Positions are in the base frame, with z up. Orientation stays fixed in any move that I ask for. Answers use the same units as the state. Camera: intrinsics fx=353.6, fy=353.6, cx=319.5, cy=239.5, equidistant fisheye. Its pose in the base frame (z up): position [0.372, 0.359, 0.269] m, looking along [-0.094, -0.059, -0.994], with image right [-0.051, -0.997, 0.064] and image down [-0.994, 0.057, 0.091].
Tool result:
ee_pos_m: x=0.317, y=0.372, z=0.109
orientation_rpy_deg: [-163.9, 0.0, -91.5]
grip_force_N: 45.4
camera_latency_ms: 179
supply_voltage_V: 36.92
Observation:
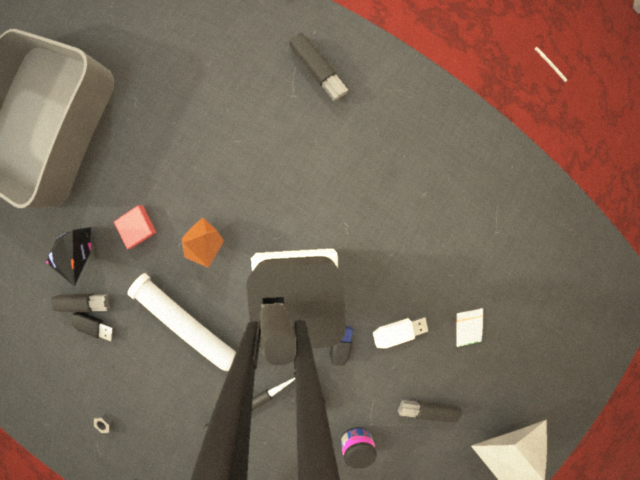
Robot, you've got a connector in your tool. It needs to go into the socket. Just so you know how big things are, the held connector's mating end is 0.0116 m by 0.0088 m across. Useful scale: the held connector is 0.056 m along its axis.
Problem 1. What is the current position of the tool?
x=0.317, y=0.372, z=0.109
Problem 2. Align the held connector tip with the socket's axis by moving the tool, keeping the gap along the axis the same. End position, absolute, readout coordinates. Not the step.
x=0.318, y=0.372, z=0.109
